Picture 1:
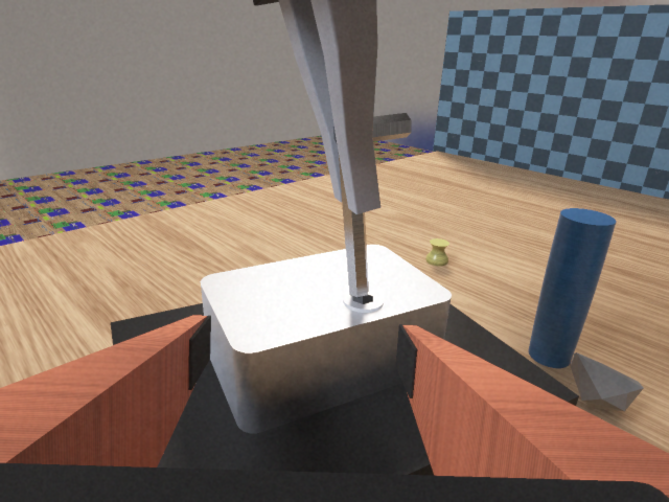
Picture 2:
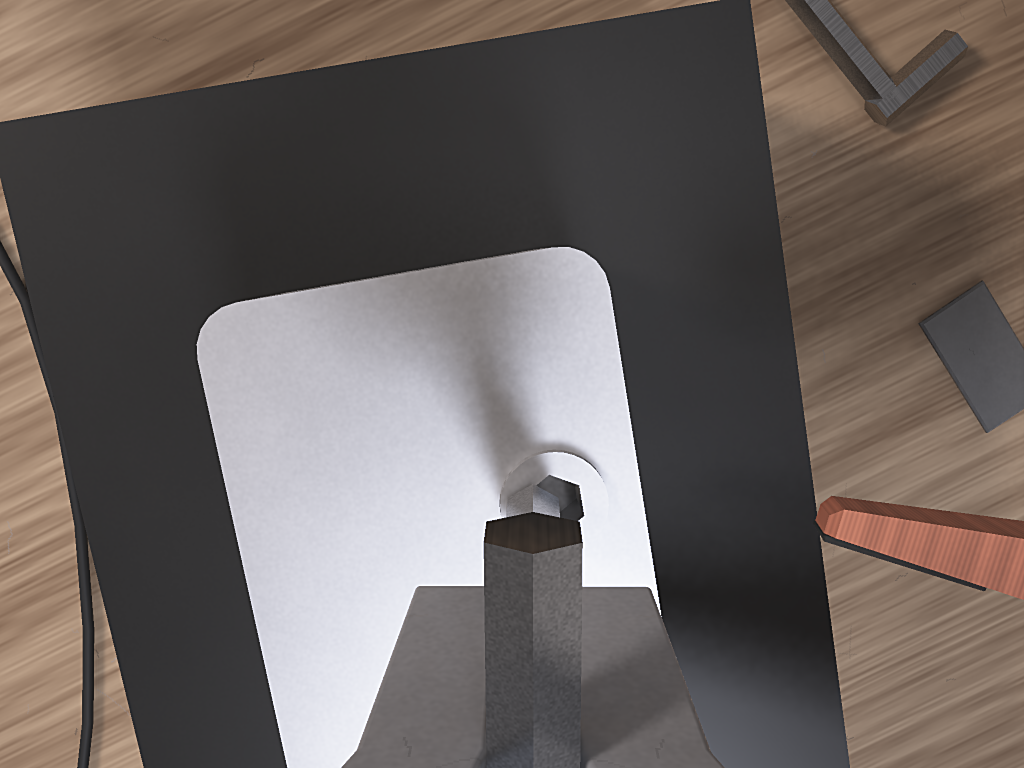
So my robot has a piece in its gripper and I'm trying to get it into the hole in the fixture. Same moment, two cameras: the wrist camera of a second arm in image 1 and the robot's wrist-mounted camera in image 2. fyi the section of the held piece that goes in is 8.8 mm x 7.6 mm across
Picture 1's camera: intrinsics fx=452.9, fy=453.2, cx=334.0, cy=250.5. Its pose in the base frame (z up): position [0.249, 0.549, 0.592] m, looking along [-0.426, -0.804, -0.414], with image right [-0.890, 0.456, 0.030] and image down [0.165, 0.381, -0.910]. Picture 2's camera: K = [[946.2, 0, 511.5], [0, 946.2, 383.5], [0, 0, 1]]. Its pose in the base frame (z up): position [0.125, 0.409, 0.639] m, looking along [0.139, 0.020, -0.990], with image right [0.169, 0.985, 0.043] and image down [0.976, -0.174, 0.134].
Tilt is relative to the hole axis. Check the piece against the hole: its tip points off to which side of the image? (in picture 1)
Right
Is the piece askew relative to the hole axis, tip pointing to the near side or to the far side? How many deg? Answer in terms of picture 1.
1° to the near side
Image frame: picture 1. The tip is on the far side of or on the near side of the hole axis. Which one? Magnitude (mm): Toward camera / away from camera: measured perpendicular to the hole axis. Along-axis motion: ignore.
2.8 mm to the far side
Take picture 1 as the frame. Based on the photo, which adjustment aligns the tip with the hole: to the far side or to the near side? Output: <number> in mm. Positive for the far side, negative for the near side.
-2.8
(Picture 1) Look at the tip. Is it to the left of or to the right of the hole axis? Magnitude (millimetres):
1.8 mm left
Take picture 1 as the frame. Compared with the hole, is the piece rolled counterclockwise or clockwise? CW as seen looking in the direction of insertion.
clockwise
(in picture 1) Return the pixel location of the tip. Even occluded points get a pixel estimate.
[359, 293]
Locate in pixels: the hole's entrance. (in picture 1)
[363, 298]
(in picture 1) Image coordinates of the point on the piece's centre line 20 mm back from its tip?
[356, 248]
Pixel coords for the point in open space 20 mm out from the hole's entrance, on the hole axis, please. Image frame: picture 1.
[366, 253]
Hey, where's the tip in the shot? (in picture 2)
[533, 510]
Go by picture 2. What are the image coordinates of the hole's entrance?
[554, 505]
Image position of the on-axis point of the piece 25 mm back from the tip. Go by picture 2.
[533, 581]
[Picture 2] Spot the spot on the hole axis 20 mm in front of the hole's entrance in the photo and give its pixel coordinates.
[568, 545]
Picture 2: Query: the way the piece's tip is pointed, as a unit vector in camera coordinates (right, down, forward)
[0.02, -0.23, 0.97]
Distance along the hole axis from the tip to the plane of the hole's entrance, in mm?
0.5 mm
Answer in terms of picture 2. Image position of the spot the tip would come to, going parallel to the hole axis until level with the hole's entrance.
[532, 509]
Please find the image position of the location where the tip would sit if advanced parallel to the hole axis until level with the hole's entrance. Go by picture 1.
[359, 294]
